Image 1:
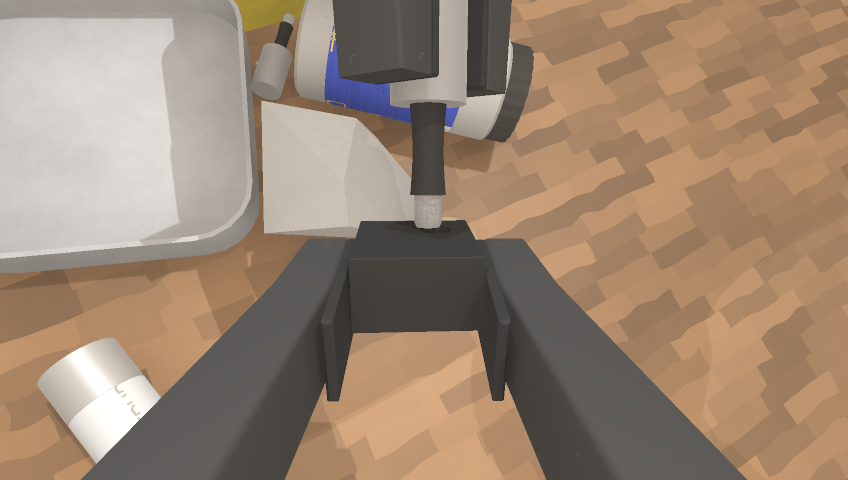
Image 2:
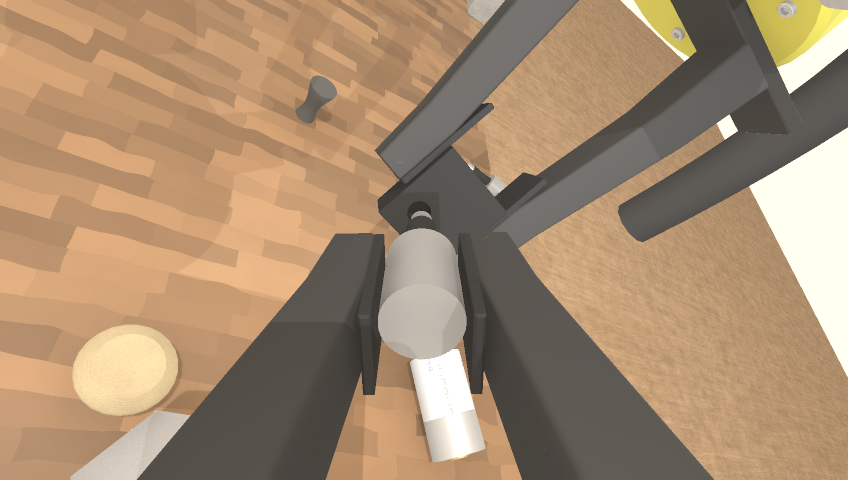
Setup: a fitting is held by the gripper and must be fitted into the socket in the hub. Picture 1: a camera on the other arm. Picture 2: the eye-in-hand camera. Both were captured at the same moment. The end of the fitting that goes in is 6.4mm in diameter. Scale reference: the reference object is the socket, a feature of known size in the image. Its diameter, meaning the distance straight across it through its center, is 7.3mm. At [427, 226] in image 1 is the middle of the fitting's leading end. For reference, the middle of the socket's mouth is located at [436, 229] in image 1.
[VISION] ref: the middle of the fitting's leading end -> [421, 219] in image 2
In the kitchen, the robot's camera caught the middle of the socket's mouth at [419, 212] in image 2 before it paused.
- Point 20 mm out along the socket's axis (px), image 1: [436, 143]
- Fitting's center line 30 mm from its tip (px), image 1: [428, 95]
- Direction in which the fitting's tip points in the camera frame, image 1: [0.00, 0.99, 0.16]
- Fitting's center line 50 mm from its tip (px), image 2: [422, 307]
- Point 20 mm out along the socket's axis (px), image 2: [426, 233]
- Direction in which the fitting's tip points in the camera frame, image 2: [-0.01, -0.40, 0.92]
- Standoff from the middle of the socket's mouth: 1 mm
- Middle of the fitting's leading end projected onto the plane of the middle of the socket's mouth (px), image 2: [421, 219]
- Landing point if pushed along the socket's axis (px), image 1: [427, 228]
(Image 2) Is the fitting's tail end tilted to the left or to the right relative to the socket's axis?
Left
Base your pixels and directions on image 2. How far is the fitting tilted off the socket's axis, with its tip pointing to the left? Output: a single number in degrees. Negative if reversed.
-7
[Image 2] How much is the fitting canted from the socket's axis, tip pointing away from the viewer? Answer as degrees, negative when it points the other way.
-2
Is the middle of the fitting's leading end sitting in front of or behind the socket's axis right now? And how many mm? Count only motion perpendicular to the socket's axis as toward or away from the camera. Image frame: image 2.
Behind, 2 mm
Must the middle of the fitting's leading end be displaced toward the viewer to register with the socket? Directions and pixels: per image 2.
Yes
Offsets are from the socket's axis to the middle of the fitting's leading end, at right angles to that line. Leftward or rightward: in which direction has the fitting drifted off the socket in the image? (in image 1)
Leftward
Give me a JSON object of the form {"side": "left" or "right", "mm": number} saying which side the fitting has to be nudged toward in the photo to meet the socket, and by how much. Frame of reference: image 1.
{"side": "right", "mm": 2}
